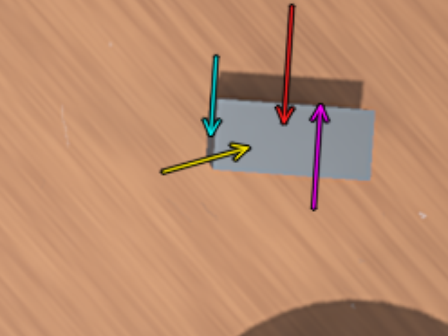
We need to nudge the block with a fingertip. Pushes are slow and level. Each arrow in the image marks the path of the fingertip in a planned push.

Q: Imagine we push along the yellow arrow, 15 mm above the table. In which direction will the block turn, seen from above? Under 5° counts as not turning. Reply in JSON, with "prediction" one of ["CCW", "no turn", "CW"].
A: {"prediction": "no turn"}
